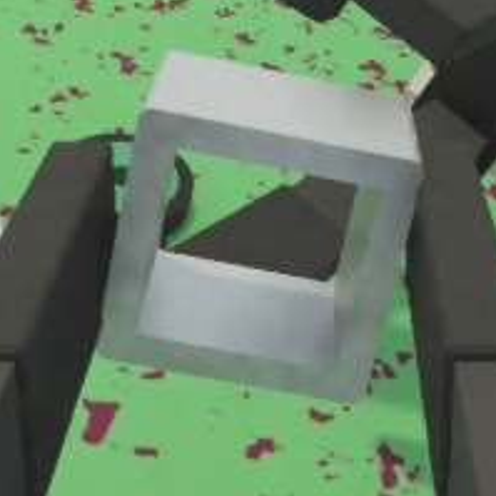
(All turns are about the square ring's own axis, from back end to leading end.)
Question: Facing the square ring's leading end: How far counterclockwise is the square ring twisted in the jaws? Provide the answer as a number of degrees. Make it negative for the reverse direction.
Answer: +12
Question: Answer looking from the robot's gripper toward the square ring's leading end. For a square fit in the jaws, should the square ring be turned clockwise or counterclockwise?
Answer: Counterclockwise
